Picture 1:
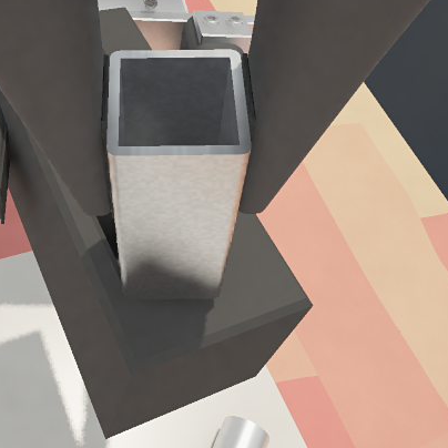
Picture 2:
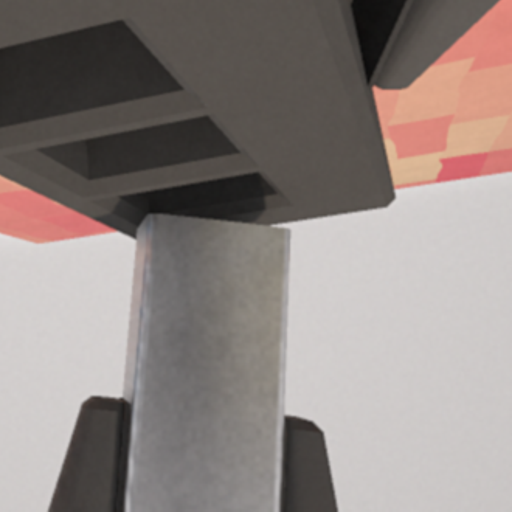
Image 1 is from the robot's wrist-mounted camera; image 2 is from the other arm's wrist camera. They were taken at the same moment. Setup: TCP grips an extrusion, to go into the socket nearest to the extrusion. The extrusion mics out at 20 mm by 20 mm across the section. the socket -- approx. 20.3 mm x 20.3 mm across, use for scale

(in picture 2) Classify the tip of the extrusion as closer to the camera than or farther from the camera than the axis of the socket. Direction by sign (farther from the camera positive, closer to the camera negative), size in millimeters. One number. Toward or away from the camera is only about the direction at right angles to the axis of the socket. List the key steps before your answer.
Picture 2: tip at (209, 229), socket at (196, 203)
Picture 1: tip at (170, 254), socket at (156, 236)
Let g be the gap along the axis, d the offset away from picture 2's camera, and s the offset to the right in picture 2
s ≈ 1.3 mm
In picture 2 it looks 4.0 mm out along the axis: 0.98 g + 0.22 d = 4.0
In picture 1 it looks -2.8 mm out along the axis: 0.57 g - 0.73 d + 0.37 s = -2.8
Solving: g = 2.6 mm, d = 6.5 mm
=> +6.5

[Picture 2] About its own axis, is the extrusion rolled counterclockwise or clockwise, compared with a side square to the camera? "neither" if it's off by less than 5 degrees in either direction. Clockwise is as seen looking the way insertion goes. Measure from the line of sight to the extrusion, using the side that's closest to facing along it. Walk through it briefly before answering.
Across its tip, its midline runs from (142, 222) to (276, 237)
Square to the camera, that would run from (142, 224) to (277, 235)
So it's rolled about 9° clockwise
=> Clockwise

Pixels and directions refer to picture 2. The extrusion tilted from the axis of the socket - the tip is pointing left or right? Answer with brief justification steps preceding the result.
Tip at (209, 229)
30 mm back along its center line: (195, 449)
If it were straight, that would be at (238, 450)
The difference has a component of 42.4 px left
At about 7.35 px/mm, that's 42.4 / 7.35 = 5.8 mm
Its rear end leans asin(5.8 / 30) = 11° that way, so its tip points right
=> Right

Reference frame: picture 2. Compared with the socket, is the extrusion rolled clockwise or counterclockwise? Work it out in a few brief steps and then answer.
Across its tip, its midline runs from (142, 222) to (276, 237)
Matched to the socket, that would run from (145, 226) to (276, 233)
So it's rolled about 24° clockwise
=> Clockwise

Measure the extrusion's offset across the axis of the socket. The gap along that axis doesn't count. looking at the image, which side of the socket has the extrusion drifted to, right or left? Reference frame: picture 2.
right

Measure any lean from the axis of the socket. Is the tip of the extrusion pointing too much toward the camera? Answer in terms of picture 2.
Yes

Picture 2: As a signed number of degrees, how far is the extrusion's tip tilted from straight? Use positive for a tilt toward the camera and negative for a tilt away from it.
+3°
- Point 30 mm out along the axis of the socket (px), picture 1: (185, 147)
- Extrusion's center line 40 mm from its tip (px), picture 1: (175, 140)
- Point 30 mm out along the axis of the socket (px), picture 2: (225, 430)
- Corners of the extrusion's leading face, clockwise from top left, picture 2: (148, 213), (293, 228), (261, 244), (136, 231)
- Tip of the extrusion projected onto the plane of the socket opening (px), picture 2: (206, 212)
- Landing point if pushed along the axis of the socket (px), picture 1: (168, 261)

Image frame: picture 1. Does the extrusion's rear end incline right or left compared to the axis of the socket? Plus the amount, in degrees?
Left, 8 degrees

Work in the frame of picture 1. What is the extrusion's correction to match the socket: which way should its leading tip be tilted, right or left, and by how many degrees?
Left, 8 degrees

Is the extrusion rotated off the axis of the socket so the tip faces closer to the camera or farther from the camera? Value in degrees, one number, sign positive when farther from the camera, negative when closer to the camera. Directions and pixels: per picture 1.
+8

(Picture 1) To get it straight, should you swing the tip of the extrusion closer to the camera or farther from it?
closer
